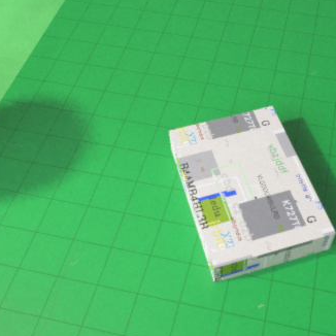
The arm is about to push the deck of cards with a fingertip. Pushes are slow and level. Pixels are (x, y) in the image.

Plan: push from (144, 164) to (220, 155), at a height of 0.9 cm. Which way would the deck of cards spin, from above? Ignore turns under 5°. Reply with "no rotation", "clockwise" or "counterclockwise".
clockwise
